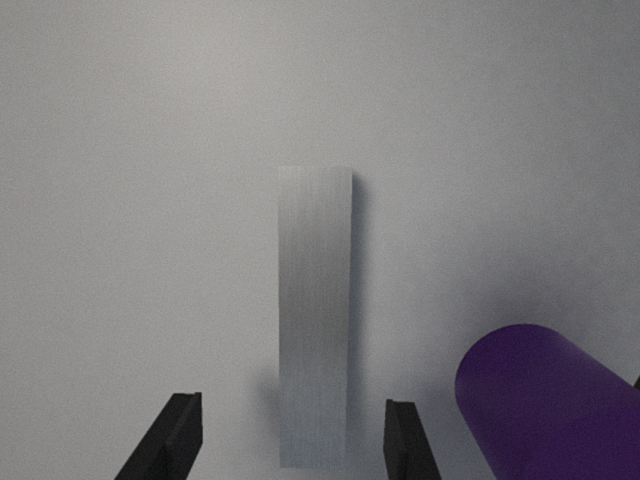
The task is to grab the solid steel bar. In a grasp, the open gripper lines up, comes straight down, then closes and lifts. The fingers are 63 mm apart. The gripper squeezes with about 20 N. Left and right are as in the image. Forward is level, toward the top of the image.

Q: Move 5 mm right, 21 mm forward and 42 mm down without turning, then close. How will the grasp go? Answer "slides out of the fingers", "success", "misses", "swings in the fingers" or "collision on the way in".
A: success
